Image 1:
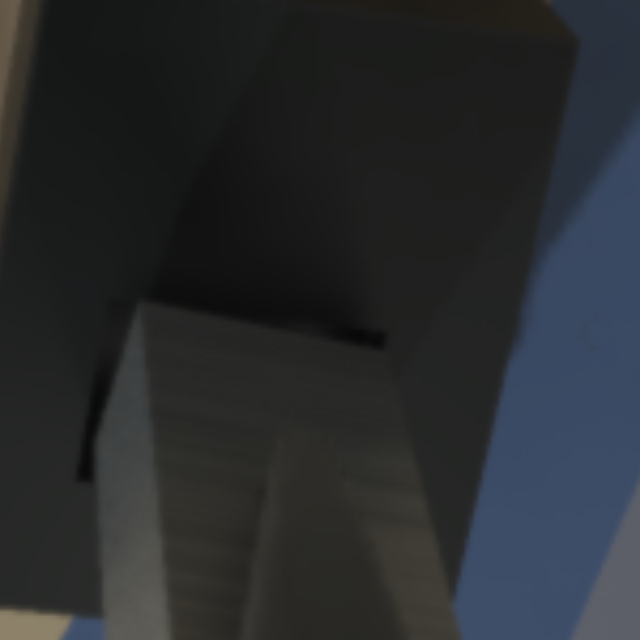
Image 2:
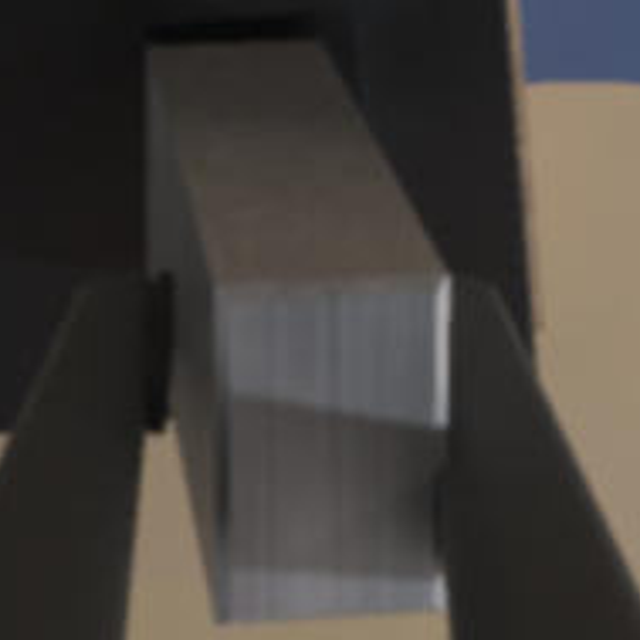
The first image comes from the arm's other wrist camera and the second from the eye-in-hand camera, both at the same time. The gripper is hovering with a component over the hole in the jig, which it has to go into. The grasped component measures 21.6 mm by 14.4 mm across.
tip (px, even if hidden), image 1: [239, 392]
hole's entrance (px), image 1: [231, 406]
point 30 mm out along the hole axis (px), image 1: [279, 585]
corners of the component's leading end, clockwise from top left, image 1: [146, 306], [372, 353], [329, 475], [107, 431]
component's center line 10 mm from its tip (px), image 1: [249, 459]
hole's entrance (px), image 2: [260, 159]
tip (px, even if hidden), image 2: [233, 168]
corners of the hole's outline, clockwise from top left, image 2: [145, 25], [350, 7], [375, 291], [171, 308]
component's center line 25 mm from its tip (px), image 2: [270, 274]
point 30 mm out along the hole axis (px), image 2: [258, 285]
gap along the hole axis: 2 mm
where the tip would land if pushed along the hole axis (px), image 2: [233, 160]
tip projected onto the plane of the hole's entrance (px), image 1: [236, 382]
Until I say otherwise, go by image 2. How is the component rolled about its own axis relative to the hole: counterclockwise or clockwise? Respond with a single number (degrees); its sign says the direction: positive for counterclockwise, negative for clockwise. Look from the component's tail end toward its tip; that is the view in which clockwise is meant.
-5.0
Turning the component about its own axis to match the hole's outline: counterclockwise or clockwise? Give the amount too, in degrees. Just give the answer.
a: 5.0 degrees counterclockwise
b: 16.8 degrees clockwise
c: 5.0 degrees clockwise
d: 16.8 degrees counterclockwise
a
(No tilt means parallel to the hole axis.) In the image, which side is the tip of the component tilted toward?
Left
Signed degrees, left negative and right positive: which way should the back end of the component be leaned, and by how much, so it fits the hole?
-7.1°
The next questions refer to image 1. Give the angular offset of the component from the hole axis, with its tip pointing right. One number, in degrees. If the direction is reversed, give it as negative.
3.8
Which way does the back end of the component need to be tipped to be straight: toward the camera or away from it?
The back end needs to be tipped toward the camera.
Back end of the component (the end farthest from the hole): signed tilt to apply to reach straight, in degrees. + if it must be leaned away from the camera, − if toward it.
-6.1°
